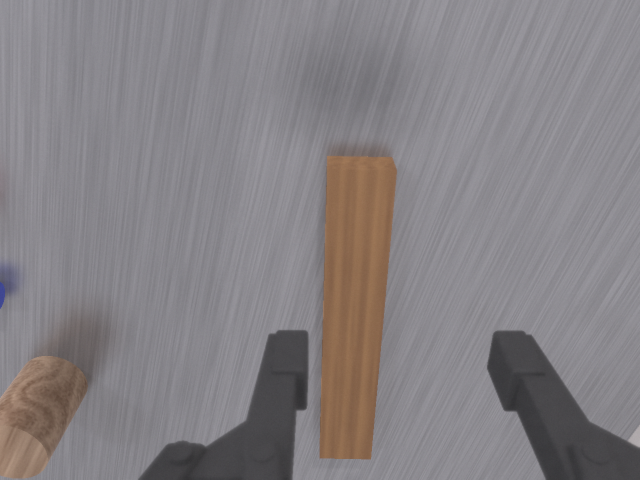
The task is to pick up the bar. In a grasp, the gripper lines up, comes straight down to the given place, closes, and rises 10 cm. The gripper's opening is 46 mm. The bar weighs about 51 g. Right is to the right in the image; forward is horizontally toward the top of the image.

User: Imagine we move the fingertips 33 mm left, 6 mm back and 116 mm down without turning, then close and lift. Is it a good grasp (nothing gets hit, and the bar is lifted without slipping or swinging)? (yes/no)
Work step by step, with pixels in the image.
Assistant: Open fingertips: [243, 196] and [344, 196]
Their height above the table: 4 mm
Way in: a finger hits the bar at [363, 196].
Answer: no

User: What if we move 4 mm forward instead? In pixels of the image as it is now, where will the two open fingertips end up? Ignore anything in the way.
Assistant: [308, 337] and [491, 338]

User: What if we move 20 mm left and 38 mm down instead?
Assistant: [247, 272] and [392, 273]

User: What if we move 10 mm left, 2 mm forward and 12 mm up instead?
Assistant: [265, 376] and [462, 376]
